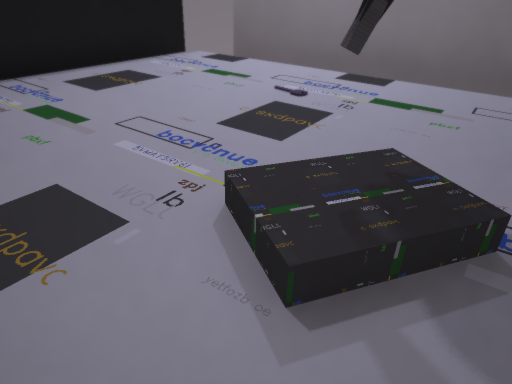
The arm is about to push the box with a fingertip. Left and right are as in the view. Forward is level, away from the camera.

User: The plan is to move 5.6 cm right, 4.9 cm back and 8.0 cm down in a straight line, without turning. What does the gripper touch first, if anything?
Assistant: The box
